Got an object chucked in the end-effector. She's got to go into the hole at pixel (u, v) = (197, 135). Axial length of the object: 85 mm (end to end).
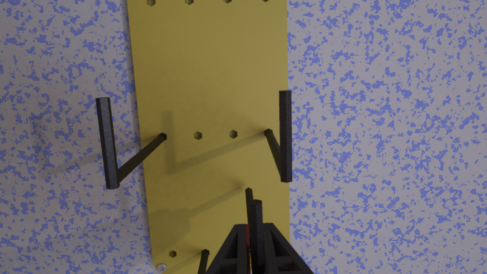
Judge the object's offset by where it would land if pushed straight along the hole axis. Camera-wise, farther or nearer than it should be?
Farther

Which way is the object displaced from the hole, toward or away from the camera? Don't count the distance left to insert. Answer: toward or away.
away

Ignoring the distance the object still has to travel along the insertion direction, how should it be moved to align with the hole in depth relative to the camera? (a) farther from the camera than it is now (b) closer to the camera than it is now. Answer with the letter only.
b

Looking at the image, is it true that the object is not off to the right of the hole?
No
